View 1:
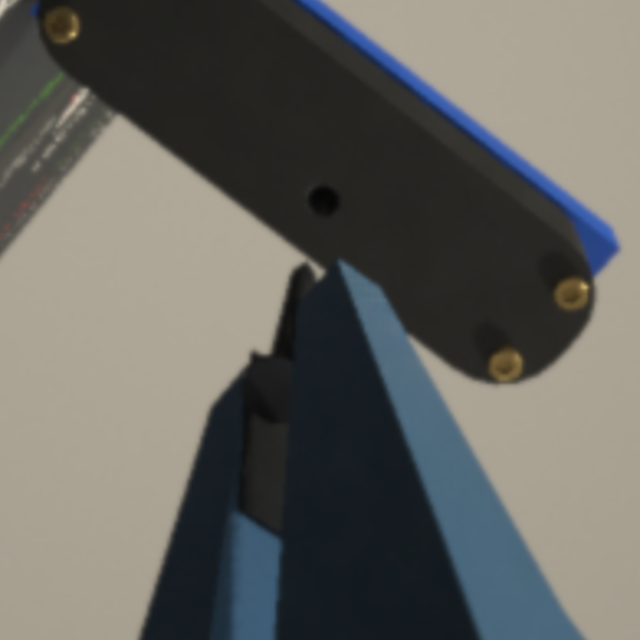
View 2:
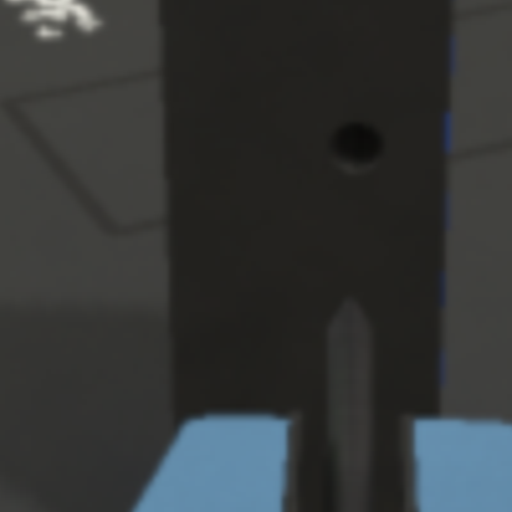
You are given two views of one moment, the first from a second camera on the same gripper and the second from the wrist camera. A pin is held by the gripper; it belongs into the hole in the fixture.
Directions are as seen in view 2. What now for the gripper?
It's lined up and straight, so slide it straight in.
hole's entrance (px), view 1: [322, 200]
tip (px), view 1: [306, 263]
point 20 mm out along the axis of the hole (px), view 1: [310, 251]
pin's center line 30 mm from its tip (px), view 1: [280, 376]
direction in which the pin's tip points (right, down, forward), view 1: [0.11, -0.25, 0.96]
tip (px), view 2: [350, 298]
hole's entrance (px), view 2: [356, 147]
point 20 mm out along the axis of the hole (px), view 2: [355, 260]
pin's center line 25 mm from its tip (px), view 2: [349, 494]
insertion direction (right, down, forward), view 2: [0.02, -0.42, 0.91]
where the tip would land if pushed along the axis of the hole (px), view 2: [351, 150]
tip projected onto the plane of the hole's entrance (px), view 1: [322, 197]
